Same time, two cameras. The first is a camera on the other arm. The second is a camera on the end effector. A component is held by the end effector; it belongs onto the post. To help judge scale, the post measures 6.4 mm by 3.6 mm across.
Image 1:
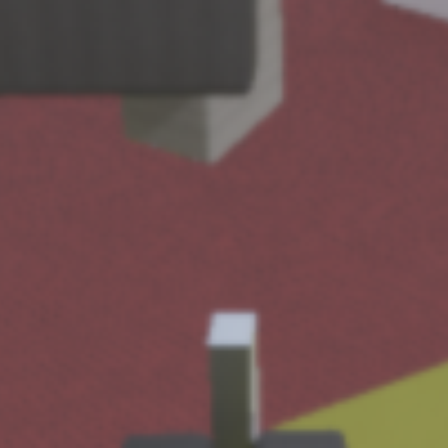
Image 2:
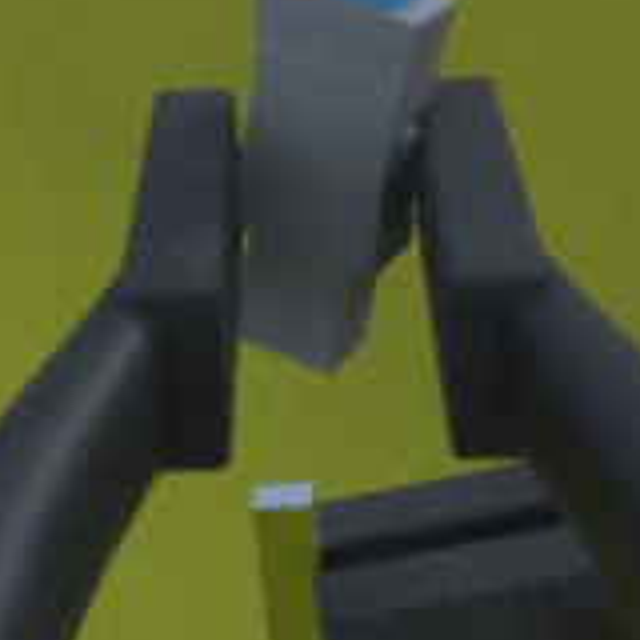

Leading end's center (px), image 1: (204, 119)
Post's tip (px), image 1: (231, 328)
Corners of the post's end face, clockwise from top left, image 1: (214, 313), (254, 313), (249, 345), (207, 344)
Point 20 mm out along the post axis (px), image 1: (224, 108)
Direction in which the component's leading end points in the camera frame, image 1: [0.04, 0.77, 0.64]
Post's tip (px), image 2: (282, 495)
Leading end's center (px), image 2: (300, 339)
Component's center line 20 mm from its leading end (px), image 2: (329, 164)
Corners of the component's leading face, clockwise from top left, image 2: (231, 337), (271, 302), (367, 341), (331, 379)
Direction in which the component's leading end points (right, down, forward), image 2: [-0.14, 0.93, 0.35]
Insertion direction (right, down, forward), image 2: [0.09, 0.93, 0.36]
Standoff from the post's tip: 20 mm
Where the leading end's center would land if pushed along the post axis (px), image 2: (316, 501)
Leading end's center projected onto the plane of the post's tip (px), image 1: (213, 347)
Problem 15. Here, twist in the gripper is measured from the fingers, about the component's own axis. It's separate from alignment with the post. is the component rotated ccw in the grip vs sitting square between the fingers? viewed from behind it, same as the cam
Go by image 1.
no
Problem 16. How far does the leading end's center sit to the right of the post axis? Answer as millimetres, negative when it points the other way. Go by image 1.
-2
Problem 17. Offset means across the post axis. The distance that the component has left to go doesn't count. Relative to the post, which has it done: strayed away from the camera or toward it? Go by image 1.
toward
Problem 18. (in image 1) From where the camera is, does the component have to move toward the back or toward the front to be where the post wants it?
back
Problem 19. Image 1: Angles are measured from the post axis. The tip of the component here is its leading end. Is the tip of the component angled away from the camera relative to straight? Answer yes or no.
yes
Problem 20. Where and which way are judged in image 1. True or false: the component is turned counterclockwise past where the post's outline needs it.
False
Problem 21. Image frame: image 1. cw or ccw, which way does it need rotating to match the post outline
ccw
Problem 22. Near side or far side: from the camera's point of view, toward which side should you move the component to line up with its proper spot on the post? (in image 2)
Far side
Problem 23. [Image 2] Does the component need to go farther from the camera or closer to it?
Farther from the camera, by 1 mm.
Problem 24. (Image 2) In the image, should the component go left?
Yes
